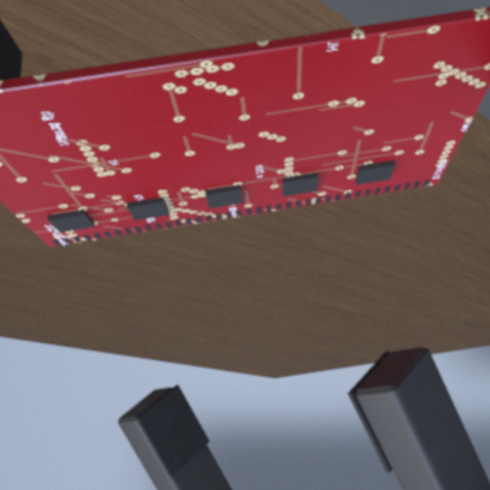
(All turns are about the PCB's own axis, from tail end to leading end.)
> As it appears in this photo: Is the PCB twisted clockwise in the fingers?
no
